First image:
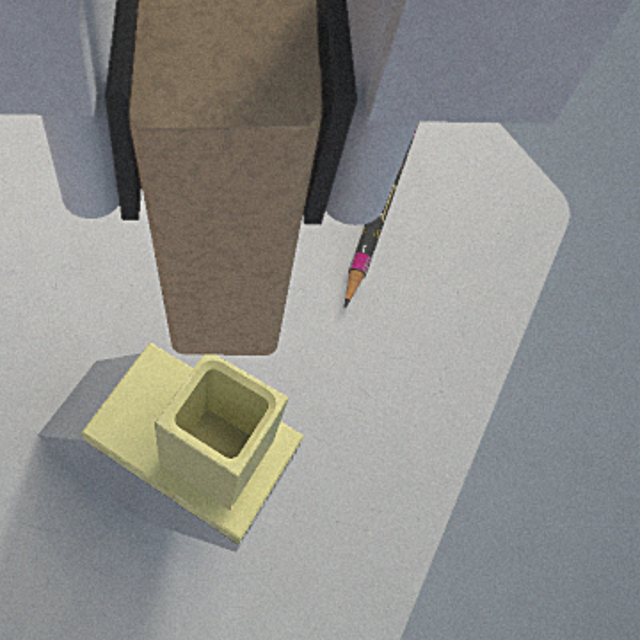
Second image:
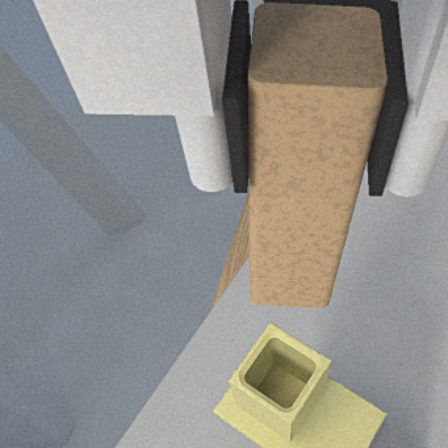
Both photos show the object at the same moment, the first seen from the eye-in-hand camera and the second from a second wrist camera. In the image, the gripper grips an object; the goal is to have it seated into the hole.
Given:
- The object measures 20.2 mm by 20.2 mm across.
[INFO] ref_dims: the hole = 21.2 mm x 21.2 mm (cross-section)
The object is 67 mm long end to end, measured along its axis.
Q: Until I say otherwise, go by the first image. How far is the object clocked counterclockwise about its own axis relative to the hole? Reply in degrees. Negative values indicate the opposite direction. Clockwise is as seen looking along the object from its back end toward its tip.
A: 31
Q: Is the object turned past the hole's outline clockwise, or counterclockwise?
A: counterclockwise
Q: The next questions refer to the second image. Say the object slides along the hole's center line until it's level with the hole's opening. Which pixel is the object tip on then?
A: [287, 357]
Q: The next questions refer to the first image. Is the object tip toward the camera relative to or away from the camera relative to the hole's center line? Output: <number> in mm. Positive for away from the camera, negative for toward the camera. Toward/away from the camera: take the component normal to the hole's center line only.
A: -5.3
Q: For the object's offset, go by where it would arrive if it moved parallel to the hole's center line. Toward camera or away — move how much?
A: 5.3 mm away from the camera.
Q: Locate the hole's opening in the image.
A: [222, 409]
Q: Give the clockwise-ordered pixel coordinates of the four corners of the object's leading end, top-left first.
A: [174, 260], [276, 260], [278, 356], [170, 354]
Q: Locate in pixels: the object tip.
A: [224, 306]
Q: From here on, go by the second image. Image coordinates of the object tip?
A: [290, 272]
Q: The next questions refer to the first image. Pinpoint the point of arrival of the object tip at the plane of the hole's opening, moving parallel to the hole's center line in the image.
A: [212, 426]
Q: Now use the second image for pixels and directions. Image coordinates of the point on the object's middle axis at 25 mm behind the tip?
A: [297, 213]
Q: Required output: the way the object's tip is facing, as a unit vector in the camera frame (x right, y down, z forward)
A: [-0.02, 0.54, 0.84]
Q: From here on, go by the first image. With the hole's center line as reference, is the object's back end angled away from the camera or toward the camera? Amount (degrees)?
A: 5° toward
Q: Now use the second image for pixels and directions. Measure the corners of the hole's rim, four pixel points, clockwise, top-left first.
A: [272, 333], [319, 362], [288, 410], [240, 377]
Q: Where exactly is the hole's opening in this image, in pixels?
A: [280, 370]
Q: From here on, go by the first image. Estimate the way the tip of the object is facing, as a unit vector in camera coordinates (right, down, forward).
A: [0.08, 0.40, 0.91]
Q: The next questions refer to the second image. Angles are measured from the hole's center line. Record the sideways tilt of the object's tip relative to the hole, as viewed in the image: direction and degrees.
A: Left, 3°
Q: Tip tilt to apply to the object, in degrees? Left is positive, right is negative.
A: -3°
